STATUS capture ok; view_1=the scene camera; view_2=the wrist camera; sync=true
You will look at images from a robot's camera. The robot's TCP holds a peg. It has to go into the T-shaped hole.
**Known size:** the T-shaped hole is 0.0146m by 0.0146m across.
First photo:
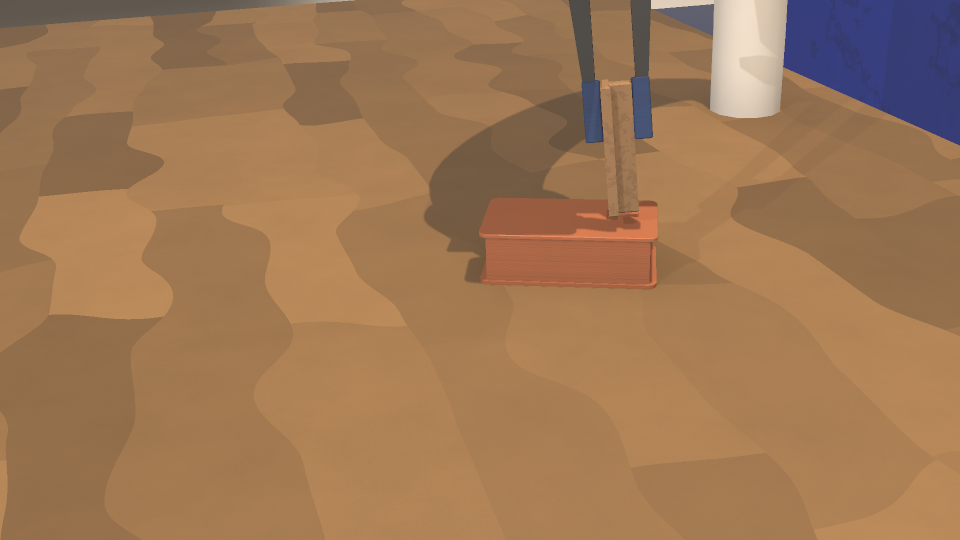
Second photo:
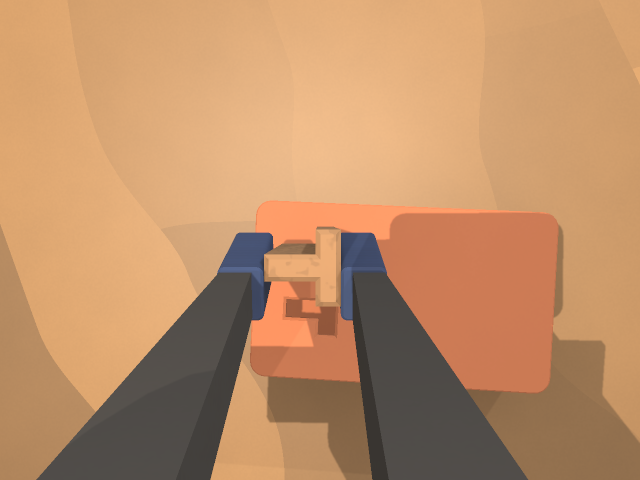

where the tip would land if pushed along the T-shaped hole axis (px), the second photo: (310, 251)
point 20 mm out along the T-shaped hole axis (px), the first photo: (623, 176)
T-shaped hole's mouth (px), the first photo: (622, 214)
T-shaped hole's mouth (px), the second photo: (310, 309)
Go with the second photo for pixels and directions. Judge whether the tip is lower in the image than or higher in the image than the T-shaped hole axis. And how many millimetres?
17.0 mm higher
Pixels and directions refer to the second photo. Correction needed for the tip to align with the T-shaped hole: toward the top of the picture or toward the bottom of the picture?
down
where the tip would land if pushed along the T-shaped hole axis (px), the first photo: (623, 226)
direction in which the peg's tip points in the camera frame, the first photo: [0.11, 0.91, 0.40]
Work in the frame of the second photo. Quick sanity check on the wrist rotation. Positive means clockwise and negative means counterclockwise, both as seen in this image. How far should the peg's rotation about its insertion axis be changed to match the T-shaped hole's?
3°
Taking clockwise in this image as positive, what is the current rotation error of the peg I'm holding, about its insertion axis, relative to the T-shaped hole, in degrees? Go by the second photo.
-3°
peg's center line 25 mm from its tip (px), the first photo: (620, 162)
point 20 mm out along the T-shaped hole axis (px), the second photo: (303, 319)
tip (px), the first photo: (623, 211)
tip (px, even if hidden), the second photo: (308, 252)
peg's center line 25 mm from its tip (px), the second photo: (306, 257)
